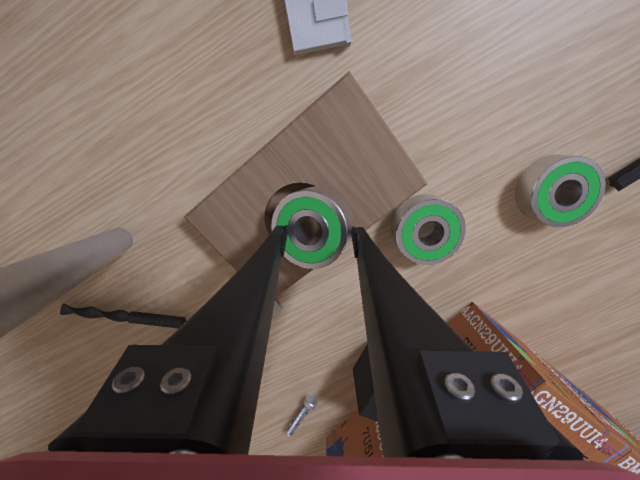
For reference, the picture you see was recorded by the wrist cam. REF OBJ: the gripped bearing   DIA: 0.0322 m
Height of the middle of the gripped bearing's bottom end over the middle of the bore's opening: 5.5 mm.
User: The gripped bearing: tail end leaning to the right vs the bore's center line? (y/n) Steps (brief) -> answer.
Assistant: Leading end at [317, 223]
10 mm back along its center line: [310, 229]
If it were straight, that would be at [317, 230]
The difference has a component of 7.5 px to the left
At about 2.47 px/mm, that's 7.5 / 2.47 = 3.0 mm
Its tail end leans asin(3.0 / 10) = 17° that way, so its leading end points to the right
=> no

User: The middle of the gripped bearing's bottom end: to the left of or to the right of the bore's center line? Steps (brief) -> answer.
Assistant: Leading end at [317, 223], bore at [300, 219]
Gap along the axis ≈ 5.5 mm
Pushed straight in, it lands at [317, 220]
Its miss has a component of 17.2 px to the right
Scale that way ≈ 2.21 px/mm
Offset = 17.2 / 2.21 = 7.8 mm
=> right

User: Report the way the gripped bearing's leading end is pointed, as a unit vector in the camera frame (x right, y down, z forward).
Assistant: [0.30, -0.27, 0.91]
